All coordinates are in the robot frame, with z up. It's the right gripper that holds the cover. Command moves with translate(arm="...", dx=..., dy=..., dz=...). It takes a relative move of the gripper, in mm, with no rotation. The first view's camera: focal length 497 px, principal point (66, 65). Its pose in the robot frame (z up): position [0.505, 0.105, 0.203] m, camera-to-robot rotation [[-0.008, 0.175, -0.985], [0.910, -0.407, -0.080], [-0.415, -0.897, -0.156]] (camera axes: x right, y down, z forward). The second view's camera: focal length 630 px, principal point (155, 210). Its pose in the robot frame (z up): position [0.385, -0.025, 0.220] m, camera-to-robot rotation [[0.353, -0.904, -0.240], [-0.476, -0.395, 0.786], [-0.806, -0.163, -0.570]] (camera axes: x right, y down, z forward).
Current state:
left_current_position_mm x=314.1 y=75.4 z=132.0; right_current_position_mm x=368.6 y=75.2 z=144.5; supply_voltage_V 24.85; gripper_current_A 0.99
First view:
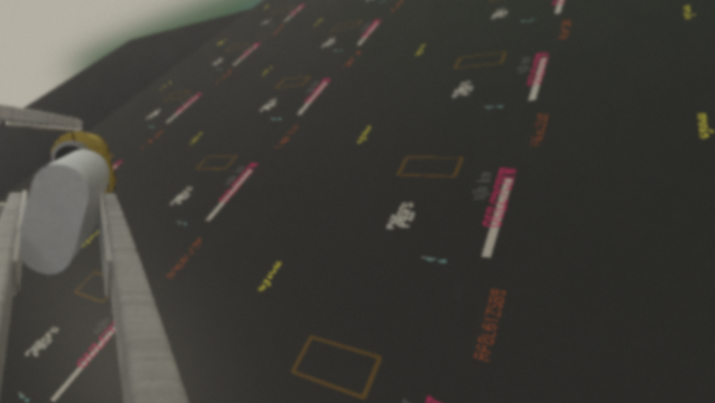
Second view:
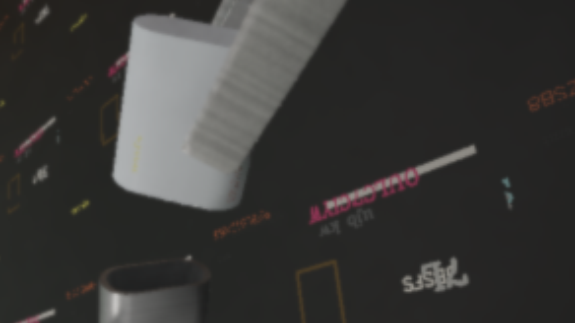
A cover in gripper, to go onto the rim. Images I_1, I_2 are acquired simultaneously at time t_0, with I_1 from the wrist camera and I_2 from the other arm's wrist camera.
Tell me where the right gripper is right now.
x=368.6 y=75.2 z=144.5
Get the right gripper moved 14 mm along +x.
translate(arm="right", dx=14.0, dy=0.0, dz=0.0)
